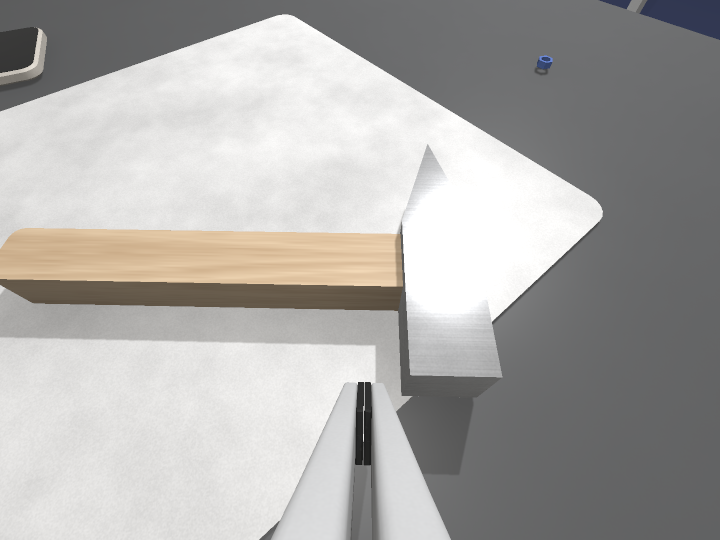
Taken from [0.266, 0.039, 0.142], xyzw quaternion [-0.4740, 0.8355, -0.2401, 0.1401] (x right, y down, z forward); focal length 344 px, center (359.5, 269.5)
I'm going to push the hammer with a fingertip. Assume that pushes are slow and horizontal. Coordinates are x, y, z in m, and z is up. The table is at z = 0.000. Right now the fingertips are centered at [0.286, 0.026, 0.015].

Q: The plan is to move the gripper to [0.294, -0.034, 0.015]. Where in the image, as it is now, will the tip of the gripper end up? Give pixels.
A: [479, 307]

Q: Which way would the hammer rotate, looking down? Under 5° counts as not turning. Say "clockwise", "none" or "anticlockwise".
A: anticlockwise
